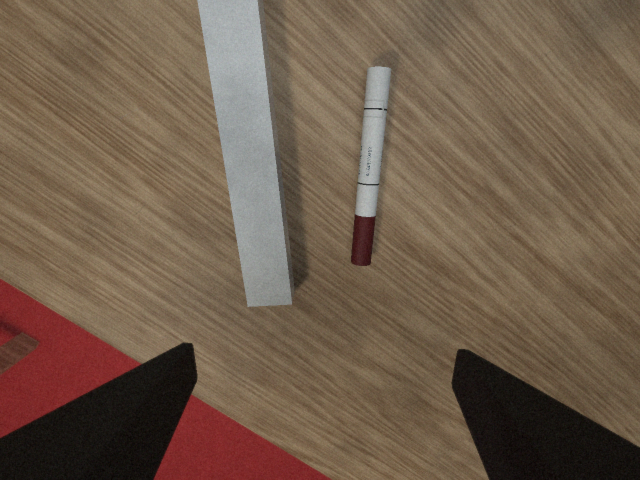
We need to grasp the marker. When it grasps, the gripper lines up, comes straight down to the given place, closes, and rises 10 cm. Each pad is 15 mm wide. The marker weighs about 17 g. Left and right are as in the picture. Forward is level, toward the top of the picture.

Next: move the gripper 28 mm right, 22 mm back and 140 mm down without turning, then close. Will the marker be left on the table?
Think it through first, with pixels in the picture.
Open fingertips: (305, 261) and (417, 263)
Their height above the table: 19 mm
Way in: clear.
Between the pads: nothing. They close 2 mm short of it.
Answer: Yes.
